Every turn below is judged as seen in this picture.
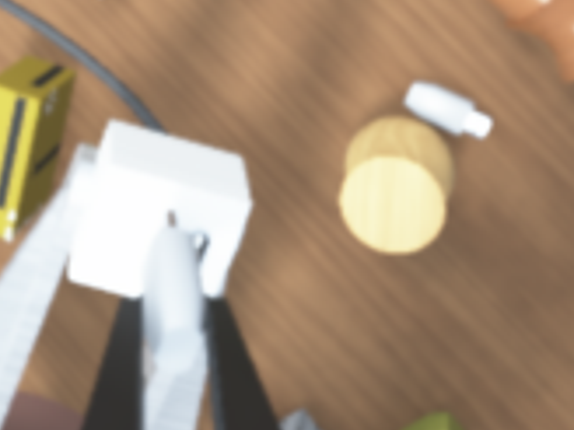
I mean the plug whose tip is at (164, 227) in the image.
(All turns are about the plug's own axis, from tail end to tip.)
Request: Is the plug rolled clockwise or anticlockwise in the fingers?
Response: clockwise
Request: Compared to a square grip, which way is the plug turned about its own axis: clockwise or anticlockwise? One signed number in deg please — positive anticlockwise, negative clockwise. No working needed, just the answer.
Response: -17
